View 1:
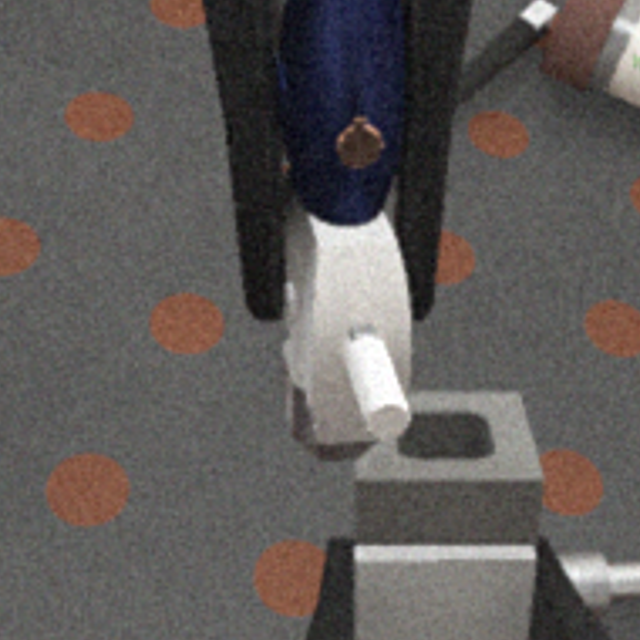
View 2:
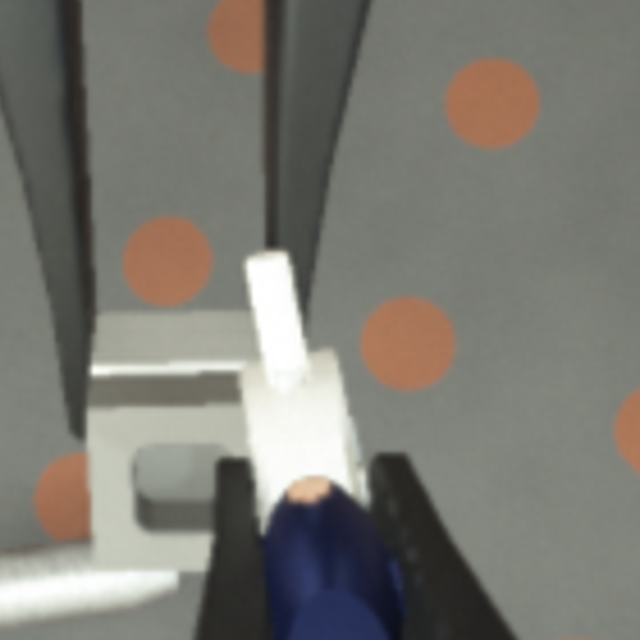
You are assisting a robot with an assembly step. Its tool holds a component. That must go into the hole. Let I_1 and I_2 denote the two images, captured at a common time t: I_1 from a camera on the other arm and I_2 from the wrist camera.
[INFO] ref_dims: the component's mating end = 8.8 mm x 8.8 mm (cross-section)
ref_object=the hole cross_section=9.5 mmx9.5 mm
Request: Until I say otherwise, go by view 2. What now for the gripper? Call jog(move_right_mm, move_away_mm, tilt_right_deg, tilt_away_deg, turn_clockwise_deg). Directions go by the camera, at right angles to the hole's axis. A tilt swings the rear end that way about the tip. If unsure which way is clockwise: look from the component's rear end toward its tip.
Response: jog(-11.2, 7.8, 1, 6, 10)

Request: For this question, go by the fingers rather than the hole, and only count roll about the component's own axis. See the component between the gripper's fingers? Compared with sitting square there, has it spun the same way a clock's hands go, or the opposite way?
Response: It has spun the opposite way to a clock's hands, by 10.0°.

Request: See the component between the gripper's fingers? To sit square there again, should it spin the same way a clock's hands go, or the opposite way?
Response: It should spin the same way as a clock's hands, by 10.0°.
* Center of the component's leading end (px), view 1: [336, 446]
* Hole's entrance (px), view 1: [443, 433]
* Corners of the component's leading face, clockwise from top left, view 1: [309, 435], [355, 431], [363, 458], [316, 463]
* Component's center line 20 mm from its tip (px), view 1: [339, 250]
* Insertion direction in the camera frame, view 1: [-0.01, 0.87, 0.50]
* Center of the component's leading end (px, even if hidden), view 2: [300, 424]
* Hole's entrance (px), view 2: [184, 490]
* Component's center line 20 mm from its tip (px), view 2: [316, 517]
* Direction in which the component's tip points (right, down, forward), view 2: [0.02, -0.28, 0.96]
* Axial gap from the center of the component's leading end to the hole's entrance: 3 mm
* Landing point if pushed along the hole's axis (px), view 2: [297, 406]
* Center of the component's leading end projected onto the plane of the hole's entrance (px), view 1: [336, 478]

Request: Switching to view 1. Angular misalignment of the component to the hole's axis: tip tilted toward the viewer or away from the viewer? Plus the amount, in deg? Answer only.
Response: 6.2° away

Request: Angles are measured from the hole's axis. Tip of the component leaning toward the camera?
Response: No
